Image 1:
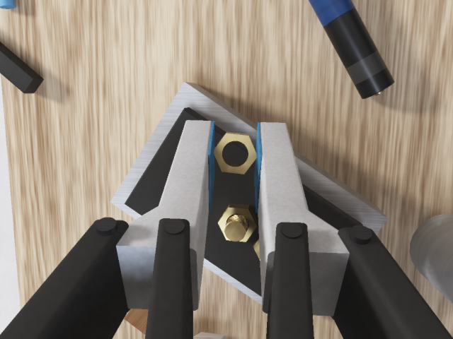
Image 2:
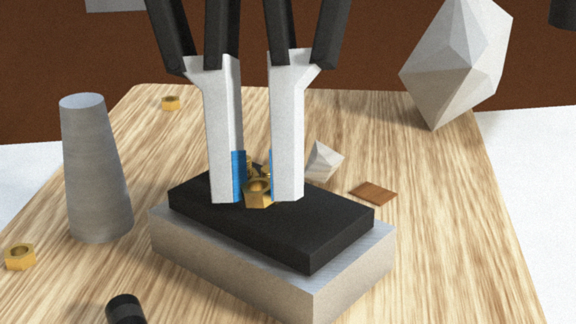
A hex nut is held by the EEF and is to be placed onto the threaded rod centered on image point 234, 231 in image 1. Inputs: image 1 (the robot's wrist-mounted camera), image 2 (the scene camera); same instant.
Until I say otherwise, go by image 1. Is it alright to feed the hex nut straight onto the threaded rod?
No. Tilt the hex nut's tail end 6° to the left, pivoting on its leading end. Move the hex nut 28.9 mm toward the bottom of the picture. Then slide it straight on.

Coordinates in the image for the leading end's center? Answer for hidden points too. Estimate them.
(235, 151)

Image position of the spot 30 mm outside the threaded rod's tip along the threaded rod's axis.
(223, 264)

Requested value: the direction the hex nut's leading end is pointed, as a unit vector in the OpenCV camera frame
[0.02, -0.16, 0.99]

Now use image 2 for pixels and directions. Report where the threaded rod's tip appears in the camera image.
(269, 168)

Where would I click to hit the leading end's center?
(259, 200)

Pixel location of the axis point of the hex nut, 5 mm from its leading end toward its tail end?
(257, 189)

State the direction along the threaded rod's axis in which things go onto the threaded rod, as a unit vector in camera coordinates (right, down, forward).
[0.01, 0.89, 0.46]

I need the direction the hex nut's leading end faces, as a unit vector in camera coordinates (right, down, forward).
[0.11, 0.88, 0.45]

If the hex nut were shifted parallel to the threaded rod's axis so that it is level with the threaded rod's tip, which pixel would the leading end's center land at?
(259, 202)

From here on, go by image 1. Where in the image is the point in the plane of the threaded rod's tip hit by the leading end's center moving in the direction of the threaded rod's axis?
(235, 151)

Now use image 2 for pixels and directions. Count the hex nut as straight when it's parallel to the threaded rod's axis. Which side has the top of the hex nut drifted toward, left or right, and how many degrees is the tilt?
Left, 6°
